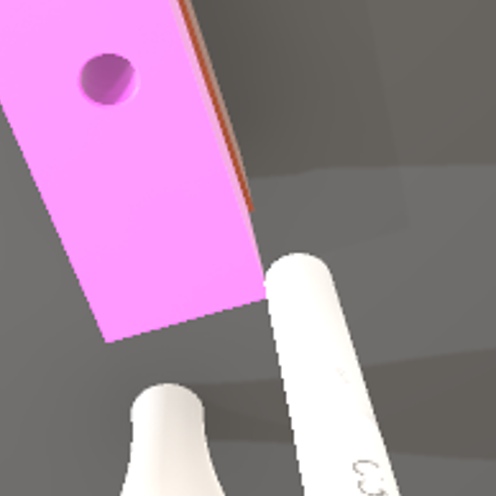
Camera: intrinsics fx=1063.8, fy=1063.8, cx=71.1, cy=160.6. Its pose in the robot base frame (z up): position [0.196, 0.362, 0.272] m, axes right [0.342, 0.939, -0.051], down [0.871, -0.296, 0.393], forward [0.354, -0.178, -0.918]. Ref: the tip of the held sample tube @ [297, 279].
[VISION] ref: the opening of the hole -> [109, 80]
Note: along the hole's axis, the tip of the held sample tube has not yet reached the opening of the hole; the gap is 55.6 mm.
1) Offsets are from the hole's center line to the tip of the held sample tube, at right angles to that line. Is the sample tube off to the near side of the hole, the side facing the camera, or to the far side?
far
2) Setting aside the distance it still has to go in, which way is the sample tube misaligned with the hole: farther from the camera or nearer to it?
Farther
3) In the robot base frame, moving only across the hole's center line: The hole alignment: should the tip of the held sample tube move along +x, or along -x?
-x
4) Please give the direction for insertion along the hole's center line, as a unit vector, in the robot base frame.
[-0.10, 0.00, -0.99]
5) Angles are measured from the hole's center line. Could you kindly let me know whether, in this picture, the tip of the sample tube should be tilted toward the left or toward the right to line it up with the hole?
The tip should be tilted toward the left.
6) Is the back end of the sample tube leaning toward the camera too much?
Yes
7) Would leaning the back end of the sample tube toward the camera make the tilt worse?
Yes
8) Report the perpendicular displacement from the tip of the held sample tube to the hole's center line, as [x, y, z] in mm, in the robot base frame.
[-14.9, -22.9, 1.6]
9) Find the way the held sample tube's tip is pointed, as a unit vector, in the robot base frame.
[-0.02, 0.02, -1.00]
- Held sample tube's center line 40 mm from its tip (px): [343, 463]
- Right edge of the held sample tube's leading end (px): [326, 274]
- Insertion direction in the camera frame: [0.02, -0.48, 0.88]
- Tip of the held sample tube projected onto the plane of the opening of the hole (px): [247, 111]
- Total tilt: 5°
